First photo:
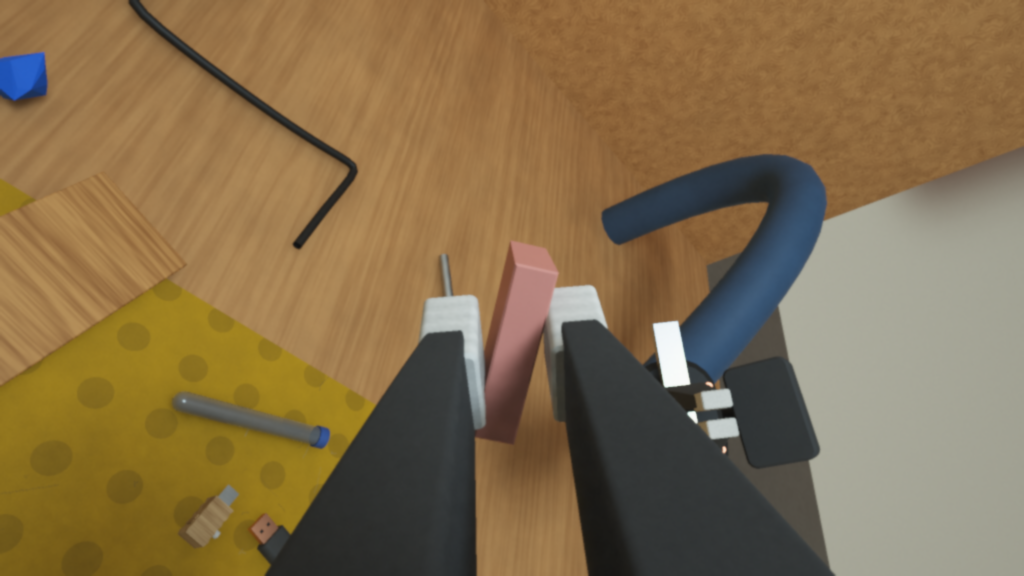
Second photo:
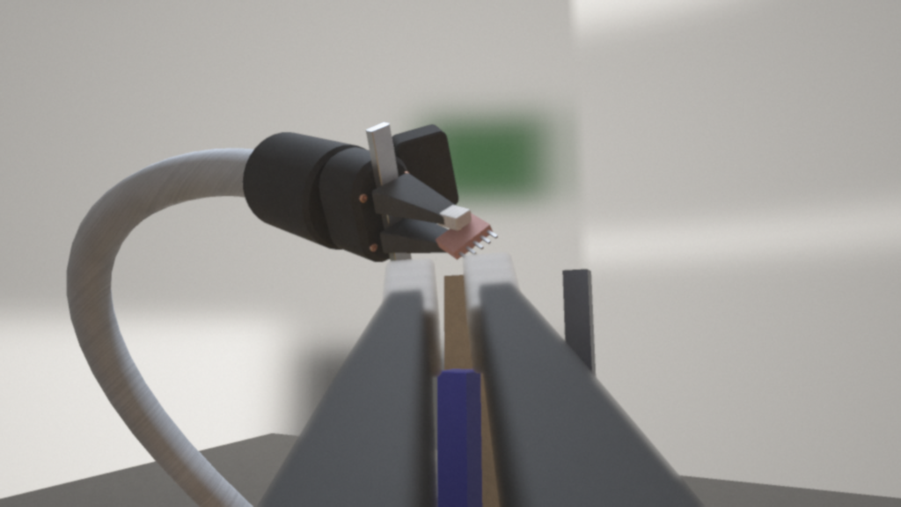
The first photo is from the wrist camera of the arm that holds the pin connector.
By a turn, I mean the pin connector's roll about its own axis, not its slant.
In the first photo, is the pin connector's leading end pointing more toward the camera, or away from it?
away
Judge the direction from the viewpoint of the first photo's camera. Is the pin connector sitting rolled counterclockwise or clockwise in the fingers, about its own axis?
clockwise
